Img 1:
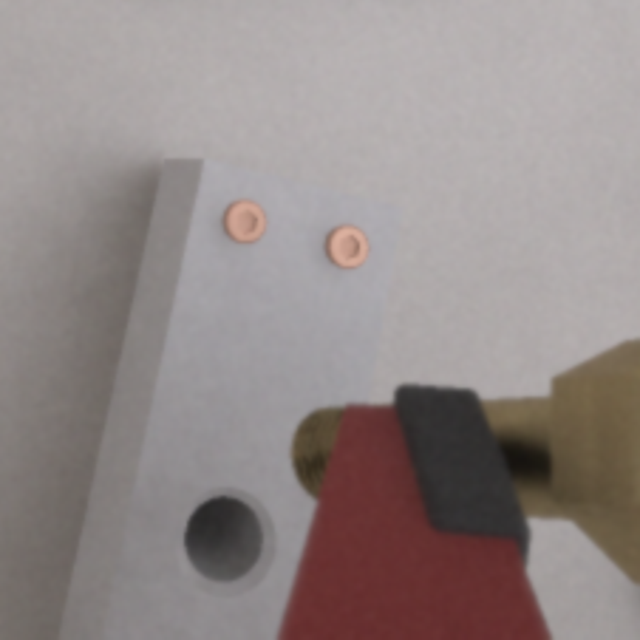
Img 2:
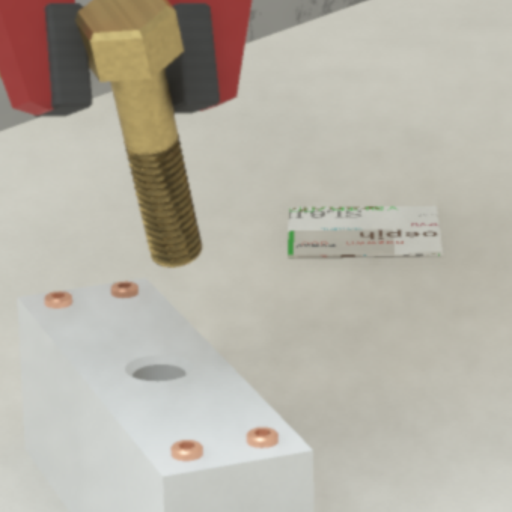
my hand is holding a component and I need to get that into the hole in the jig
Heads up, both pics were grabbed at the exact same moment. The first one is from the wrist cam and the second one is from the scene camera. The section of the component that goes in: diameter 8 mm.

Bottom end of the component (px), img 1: (327, 456)
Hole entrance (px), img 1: (225, 542)
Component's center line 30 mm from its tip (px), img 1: (571, 457)
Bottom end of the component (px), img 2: (176, 251)
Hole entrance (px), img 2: (159, 367)
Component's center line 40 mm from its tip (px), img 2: (126, 26)
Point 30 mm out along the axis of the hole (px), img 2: (152, 181)
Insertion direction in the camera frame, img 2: [0.04, 0.96, 0.28]
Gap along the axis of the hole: 23.6 mm
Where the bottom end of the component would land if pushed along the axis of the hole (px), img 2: (181, 402)
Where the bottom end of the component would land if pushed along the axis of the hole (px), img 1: (263, 405)

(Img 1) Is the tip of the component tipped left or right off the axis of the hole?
Left

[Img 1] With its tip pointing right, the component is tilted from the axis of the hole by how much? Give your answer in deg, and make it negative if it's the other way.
-17

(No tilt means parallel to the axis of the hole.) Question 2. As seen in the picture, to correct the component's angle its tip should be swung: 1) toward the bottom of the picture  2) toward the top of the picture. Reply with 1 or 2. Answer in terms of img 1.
2

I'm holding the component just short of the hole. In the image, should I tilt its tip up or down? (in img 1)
Up

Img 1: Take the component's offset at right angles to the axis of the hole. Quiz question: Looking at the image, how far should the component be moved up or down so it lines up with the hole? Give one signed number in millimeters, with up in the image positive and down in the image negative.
-13.1 mm

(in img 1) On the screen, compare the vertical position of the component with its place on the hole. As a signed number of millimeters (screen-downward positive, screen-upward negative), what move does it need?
+13.1 mm

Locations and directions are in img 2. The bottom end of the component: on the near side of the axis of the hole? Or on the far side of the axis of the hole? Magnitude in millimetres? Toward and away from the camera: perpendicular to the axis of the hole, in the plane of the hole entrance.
Near side, 13.4 mm

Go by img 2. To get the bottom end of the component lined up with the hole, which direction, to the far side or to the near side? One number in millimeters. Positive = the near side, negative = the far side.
-13.4
